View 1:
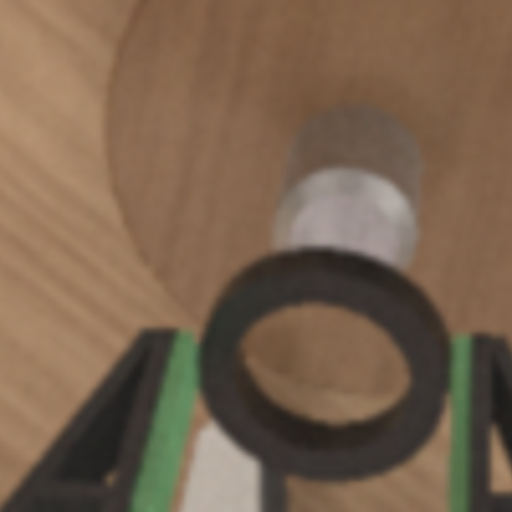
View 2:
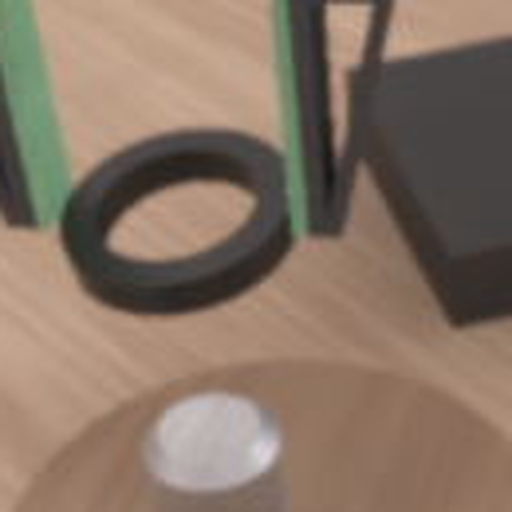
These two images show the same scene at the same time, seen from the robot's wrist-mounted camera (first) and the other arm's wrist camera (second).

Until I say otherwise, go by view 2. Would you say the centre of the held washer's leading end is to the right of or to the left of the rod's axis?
Right
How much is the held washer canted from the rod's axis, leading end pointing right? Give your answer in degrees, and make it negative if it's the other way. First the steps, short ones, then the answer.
Leading end at (186, 235)
10 mm back along its center line: (161, 160)
If it were straight, that would be at (172, 154)
The difference has a component of 12.2 px left
At about 10.0 px/mm, that's 12.2 / 10.0 = 1.2 mm
Its back end leans asin(1.2 / 10) = 7° that way, so its leading end points right
Answer: 7
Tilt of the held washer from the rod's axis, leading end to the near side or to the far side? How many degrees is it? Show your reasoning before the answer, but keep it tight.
If it were straight, the held washer would be seen about 55° from end-on
It's seen about 51° from end-on
Its back end leans 55 - 51 = 4° to the near side, so its leading end points to the far side
Answer: Far side, 4°
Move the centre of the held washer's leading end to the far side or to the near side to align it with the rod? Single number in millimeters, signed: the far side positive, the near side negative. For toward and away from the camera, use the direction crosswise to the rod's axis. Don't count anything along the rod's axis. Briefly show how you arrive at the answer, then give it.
View 2: leading end at (186, 235), rod at (209, 429)
View 1: leading end at (329, 350), rod at (343, 243)
Let g be the gap along the axis, d the offset away from view 2's camera, and s the offset to the right in view 2
s ≈ 1.0 mm
In view 2 it looks 20.5 mm out along the axis: 0.73 g + 0.68 d = 20.5
In view 1 it looks 10.4 mm out along the axis: 0.49 g - 0.8 d - 0.35 s = 10.4
Solving: g = 25.9 mm, d = 2.4 mm
Answer: -2.4
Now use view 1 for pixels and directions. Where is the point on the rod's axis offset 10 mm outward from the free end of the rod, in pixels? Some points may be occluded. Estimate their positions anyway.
(337, 290)
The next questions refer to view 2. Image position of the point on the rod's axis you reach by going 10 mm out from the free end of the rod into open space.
(198, 364)
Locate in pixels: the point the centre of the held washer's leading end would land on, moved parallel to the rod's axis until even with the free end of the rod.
(215, 414)
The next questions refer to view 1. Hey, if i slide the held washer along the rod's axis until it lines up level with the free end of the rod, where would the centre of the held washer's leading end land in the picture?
(346, 222)
